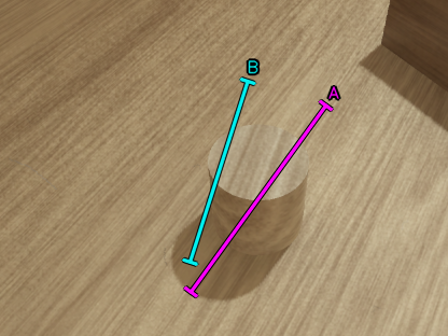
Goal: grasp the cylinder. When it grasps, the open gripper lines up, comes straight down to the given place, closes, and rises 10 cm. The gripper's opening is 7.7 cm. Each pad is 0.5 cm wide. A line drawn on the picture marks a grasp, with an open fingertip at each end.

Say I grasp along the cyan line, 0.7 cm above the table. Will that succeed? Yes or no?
No
